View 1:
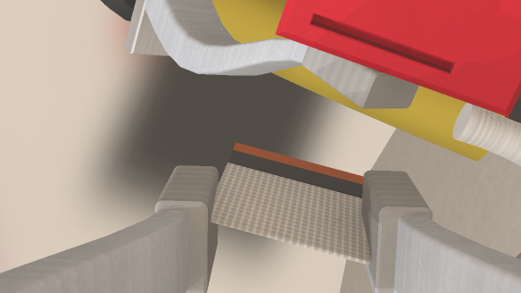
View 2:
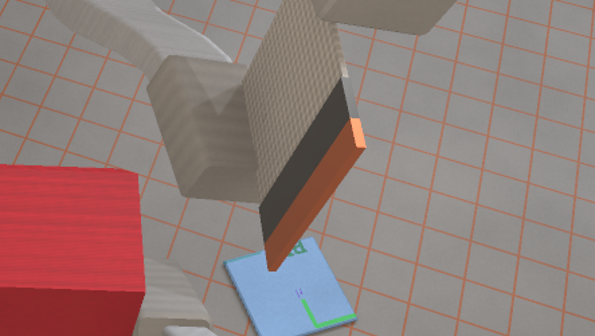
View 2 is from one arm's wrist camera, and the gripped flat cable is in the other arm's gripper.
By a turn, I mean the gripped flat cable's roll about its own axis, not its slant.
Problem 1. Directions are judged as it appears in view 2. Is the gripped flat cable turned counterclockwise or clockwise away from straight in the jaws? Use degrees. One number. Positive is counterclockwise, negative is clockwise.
+12

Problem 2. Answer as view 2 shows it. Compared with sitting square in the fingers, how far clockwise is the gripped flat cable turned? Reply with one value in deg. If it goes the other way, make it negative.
-12

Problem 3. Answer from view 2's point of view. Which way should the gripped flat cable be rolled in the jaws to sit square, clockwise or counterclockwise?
Clockwise
